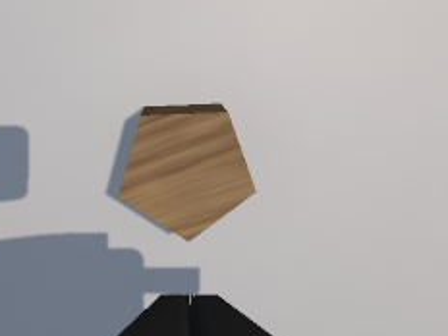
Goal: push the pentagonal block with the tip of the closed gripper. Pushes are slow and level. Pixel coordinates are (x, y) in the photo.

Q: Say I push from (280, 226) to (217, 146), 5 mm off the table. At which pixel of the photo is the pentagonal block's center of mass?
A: (185, 164)

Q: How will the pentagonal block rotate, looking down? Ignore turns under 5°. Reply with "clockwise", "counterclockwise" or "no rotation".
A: counterclockwise
